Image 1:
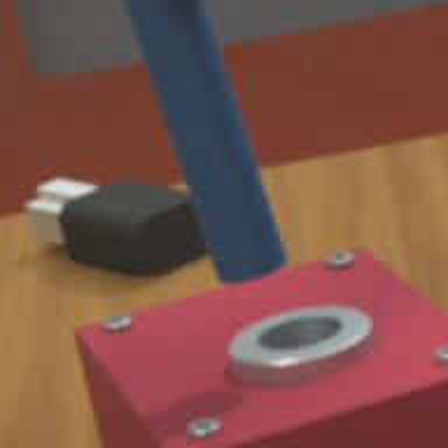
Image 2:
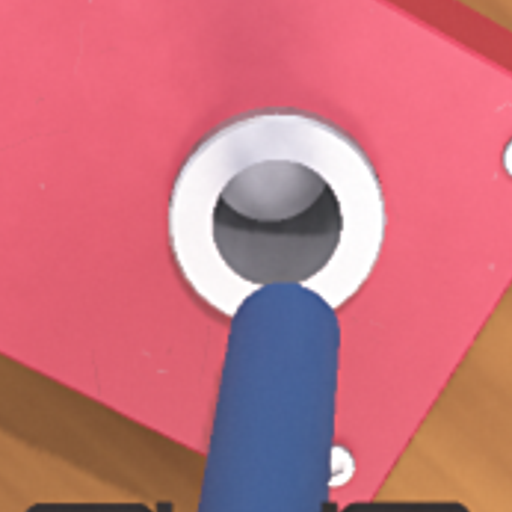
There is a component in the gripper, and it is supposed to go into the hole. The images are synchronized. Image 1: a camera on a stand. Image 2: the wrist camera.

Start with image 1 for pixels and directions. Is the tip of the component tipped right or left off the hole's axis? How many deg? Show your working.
Tip at (252, 269)
30 mm back along its center line: (181, 54)
If it were straight, that would be at (205, 49)
The difference has a component of 24.0 px left
At about 8.0 px/mm, that's 24.0 / 8.0 = 3.0 mm
Its tail end leans asin(3.0 / 30) = 6° that way, so its tip points right
Answer: 6 degrees right
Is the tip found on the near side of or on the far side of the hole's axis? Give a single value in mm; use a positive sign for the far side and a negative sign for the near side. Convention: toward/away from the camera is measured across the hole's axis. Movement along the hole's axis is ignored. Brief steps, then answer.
Image 1: tip at (252, 269), hole at (299, 333)
Image 2: tip at (284, 334), hole at (277, 224)
Let g be the gap along the axis, d the offset away from image 1's camera, and s the offset to the right in image 1
s ≈ -4.3 mm
In image 1 it looks 9.4 mm out along the axis: 0.94 g + 0.34 d = 9.4
In image 2 it looks 9.2 mm out along the axis: 0.29 g - 0.71 d - 0.64 s = 9.2
Solving: g = 11.6 mm, d = -4.4 mm
Answer: -4.4
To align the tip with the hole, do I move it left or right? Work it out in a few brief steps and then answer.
Tip at (252, 269), hole at (299, 333)
Gap along the axis ≈ 11.6 mm
Pushed straight in, it lands at (270, 350)
Its miss has a component of 32.5 px left
Scale that way ≈ 7.58 px/mm
Offset = 32.5 / 7.58 = 4.3 mm
Answer: right
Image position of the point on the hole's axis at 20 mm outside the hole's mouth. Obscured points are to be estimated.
(270, 193)
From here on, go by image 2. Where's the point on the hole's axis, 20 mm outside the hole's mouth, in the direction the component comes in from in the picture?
(285, 298)
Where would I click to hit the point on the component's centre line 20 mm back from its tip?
(272, 436)
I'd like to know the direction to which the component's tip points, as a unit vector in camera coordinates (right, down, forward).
[0.08, -0.52, 0.85]
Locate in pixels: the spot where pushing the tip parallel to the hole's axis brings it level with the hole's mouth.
(280, 290)
